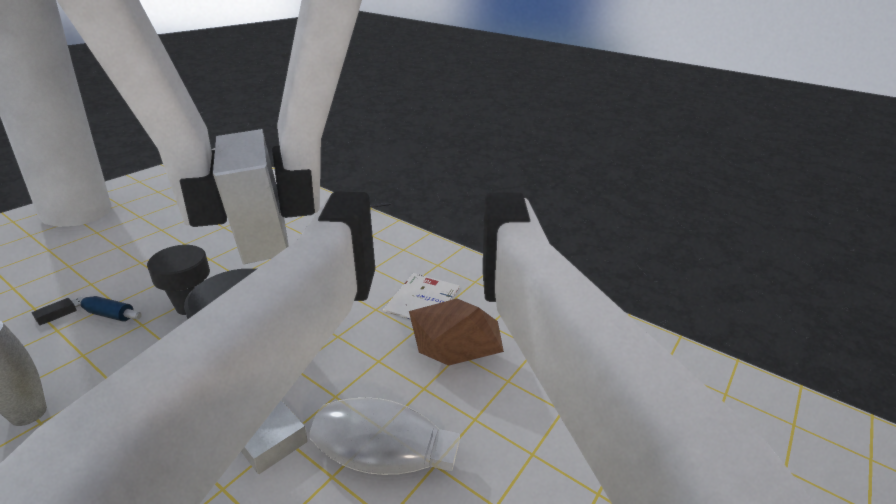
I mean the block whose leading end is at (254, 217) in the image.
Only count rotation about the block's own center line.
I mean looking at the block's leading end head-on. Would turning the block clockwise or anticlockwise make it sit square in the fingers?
clockwise
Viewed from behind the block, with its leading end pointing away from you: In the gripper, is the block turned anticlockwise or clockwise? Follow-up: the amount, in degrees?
clockwise, 6°
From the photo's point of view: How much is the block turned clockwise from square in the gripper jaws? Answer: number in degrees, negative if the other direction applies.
-6
